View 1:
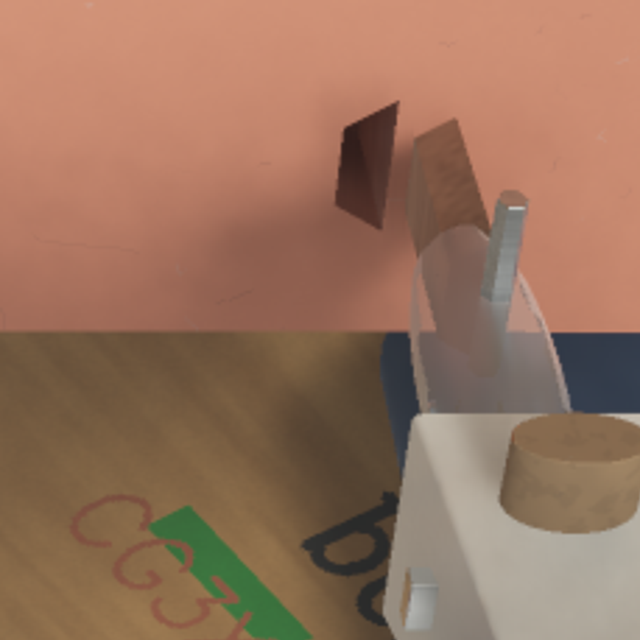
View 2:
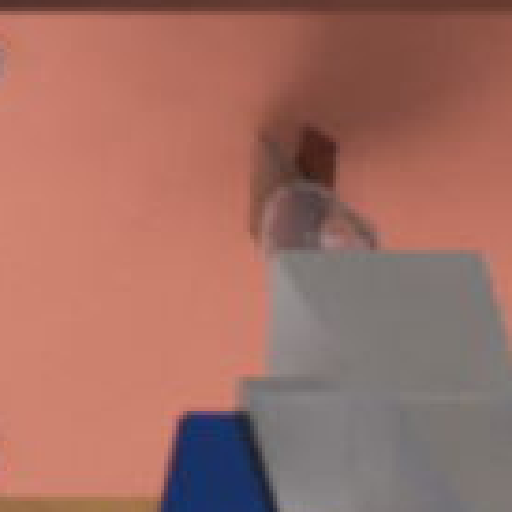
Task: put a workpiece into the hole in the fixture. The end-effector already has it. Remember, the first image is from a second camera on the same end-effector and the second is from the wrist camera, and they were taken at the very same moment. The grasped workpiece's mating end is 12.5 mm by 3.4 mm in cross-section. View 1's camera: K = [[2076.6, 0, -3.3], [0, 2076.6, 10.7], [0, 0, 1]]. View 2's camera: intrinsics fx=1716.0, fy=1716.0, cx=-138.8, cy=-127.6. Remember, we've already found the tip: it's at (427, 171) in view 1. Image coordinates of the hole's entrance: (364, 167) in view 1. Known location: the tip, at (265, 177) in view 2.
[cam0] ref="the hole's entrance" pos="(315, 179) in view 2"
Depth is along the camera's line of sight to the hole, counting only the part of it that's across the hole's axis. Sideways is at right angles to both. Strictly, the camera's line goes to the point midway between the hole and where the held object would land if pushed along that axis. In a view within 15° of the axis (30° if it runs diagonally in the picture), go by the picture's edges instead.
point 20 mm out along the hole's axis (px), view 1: (401, 319)
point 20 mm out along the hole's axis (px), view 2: (366, 257)
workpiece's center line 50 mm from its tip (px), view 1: (554, 618)
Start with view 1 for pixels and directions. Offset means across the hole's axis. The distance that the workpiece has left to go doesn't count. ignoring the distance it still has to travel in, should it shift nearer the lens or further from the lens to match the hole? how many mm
nearer the lens, 2.0 mm
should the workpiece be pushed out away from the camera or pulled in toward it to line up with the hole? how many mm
pulled in toward the camera, 2.0 mm
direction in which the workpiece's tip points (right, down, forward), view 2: [0.00, -0.22, 0.97]
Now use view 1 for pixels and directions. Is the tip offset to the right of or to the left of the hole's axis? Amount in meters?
right, 0.0053 m
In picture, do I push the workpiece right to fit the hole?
No
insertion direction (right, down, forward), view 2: [0.00, -0.22, 0.98]
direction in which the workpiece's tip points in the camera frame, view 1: [0.00, -0.55, 0.84]
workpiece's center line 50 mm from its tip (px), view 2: (401, 412)
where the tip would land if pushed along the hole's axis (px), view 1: (427, 170)
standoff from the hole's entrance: 0.0002 m
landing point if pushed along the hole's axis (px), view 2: (265, 176)
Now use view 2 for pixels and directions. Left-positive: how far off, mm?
4.6 mm
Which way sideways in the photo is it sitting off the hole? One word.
left
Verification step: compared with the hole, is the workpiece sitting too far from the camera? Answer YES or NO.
NO
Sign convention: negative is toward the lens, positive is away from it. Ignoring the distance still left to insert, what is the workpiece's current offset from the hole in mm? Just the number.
-3.3
